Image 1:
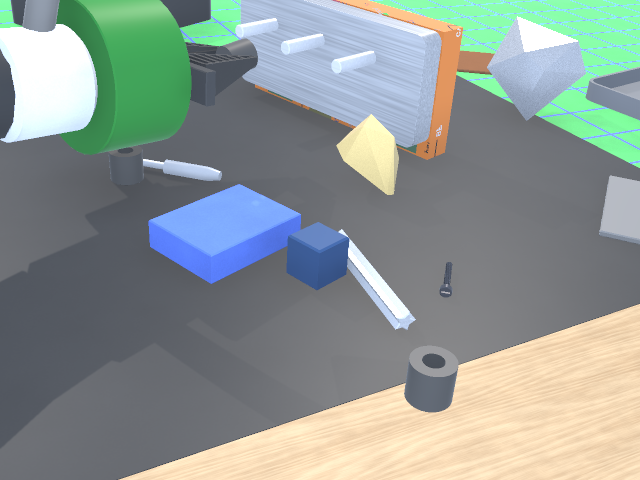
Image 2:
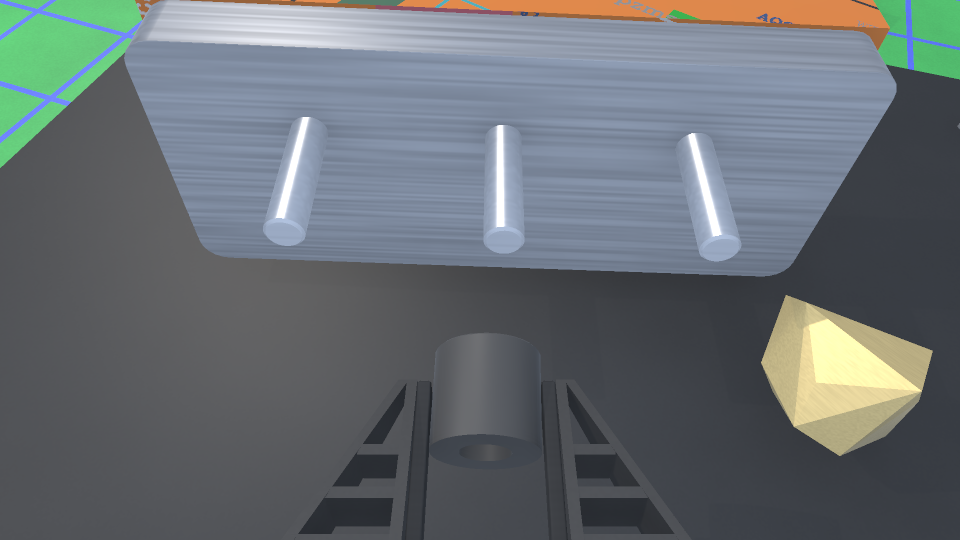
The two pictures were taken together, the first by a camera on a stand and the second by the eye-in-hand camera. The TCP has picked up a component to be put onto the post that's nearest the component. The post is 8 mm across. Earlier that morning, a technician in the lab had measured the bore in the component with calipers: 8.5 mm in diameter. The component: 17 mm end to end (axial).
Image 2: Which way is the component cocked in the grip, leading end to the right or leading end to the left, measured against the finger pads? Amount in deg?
right, 1°

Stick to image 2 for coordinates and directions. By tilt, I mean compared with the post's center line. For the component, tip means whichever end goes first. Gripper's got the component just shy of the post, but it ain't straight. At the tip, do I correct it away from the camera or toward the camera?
Away

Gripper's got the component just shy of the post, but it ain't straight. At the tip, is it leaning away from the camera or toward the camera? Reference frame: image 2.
Toward

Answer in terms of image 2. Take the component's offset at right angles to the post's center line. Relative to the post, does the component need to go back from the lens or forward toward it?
Back from the lens, 1 mm.

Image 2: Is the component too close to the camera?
Yes.
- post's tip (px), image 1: (284, 48)
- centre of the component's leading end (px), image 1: (248, 53)
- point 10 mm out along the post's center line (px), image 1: (272, 51)
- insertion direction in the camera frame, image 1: [0.71, -0.32, 0.63]
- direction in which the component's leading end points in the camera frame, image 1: [0.72, -0.41, 0.56]
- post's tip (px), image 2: (504, 242)
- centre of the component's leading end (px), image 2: (487, 355)
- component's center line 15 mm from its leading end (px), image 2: (485, 441)
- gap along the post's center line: 26 mm
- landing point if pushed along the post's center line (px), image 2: (489, 240)
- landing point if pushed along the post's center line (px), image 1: (281, 46)

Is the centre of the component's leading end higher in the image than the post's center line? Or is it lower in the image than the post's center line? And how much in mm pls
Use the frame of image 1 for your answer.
higher, 2 mm

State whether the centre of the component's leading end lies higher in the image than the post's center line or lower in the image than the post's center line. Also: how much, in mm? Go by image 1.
higher, 2 mm
